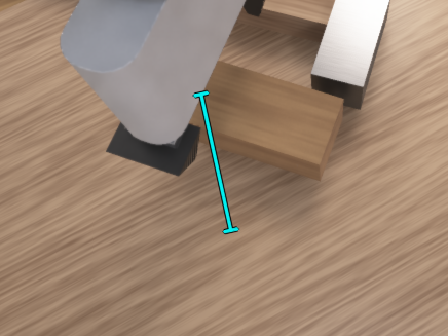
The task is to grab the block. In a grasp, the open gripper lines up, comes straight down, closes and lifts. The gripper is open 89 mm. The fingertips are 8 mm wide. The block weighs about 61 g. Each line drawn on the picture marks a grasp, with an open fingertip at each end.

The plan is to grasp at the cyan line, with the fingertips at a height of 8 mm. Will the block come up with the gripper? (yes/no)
no
